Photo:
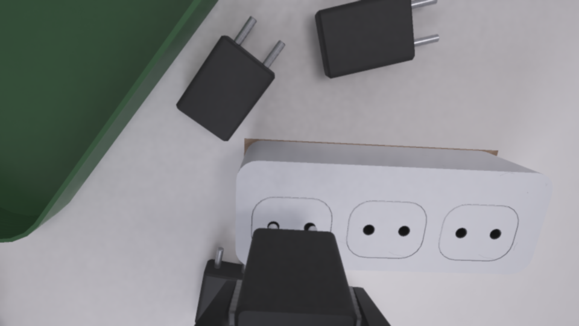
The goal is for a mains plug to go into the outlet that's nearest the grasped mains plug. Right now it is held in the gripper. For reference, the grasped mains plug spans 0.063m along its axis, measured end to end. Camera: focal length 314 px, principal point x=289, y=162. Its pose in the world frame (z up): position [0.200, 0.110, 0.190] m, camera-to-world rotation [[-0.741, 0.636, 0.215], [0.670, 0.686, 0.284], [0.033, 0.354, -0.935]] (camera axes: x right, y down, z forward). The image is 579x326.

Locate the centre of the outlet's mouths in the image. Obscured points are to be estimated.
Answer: x=291, y=227
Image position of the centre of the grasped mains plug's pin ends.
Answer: x=293, y=228
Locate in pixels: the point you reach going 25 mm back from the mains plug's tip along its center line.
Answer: x=293, y=258
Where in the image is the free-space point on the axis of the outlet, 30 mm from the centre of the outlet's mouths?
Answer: x=294, y=260
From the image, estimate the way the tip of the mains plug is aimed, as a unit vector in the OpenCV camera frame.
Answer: [0.00, -0.28, 0.96]
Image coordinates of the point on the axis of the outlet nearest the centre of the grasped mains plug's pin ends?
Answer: x=292, y=239
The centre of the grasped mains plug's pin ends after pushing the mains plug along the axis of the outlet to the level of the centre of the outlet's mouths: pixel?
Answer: x=291, y=217
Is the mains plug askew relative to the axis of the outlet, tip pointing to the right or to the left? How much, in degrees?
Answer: 2 degrees right
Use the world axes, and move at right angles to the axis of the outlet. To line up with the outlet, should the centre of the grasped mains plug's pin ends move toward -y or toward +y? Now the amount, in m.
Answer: 0.0043 m +y
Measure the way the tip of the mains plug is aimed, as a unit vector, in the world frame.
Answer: [0.03, 0.08, -1.00]
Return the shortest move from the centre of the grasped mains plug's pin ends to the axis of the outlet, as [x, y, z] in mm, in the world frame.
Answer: [4.0, 4.3, 0.5]
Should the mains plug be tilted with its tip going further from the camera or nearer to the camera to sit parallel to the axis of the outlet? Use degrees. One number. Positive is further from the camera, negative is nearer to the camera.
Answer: 0
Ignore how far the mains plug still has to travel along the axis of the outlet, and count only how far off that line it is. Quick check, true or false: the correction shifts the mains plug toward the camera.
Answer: False
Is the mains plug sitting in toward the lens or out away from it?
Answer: in
